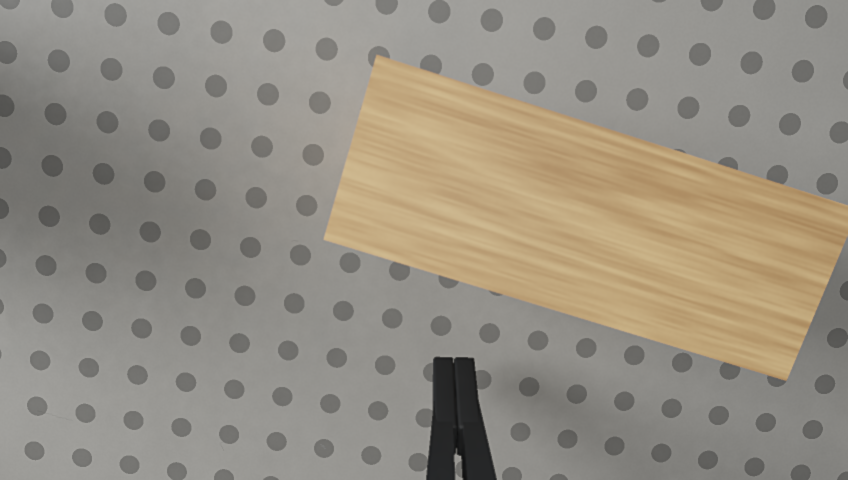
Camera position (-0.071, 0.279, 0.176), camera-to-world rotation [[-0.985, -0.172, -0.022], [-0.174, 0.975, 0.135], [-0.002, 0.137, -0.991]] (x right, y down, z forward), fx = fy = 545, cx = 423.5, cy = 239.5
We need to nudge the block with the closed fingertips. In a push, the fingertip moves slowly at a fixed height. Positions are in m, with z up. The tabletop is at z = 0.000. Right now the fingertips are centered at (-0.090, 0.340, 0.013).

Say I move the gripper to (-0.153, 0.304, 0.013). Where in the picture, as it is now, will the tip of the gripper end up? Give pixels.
(674, 293)

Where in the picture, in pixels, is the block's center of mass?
(554, 211)

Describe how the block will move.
It slides, and turns counterclockwise by about 10° (seen from above).

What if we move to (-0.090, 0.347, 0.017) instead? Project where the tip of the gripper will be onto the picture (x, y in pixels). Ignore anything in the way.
(449, 394)
